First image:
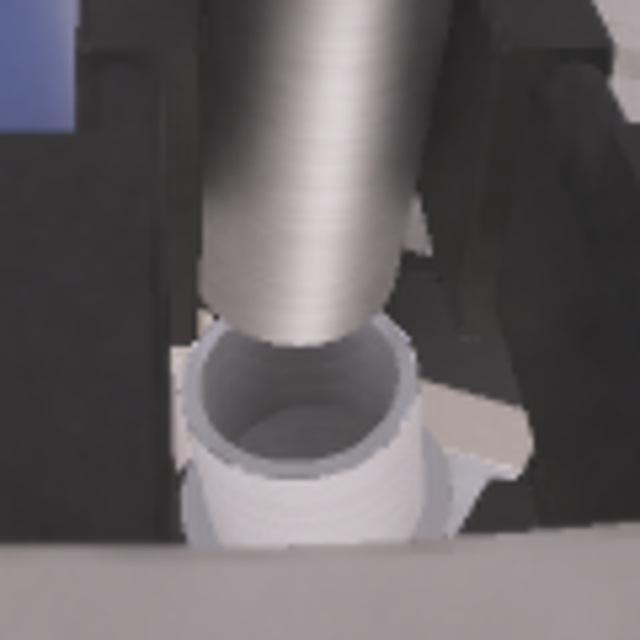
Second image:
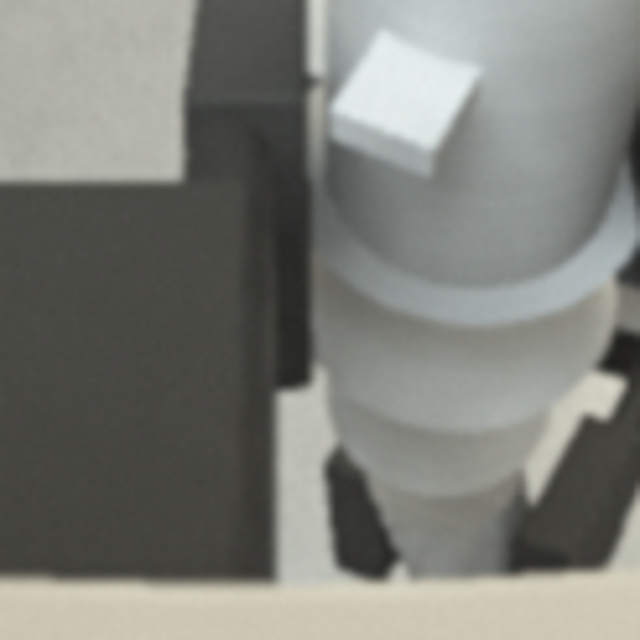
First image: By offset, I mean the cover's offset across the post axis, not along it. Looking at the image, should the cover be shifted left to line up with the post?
Yes
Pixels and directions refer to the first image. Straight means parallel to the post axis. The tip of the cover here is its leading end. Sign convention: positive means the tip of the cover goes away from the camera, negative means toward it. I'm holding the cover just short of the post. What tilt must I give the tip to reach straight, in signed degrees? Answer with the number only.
-4
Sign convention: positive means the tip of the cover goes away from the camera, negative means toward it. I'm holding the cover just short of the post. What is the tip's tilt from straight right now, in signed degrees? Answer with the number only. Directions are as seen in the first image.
4
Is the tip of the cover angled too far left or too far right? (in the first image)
Too far left
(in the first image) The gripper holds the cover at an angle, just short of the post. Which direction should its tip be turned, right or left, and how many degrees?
Right, 10 degrees
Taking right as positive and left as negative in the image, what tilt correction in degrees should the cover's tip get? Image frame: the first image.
10°
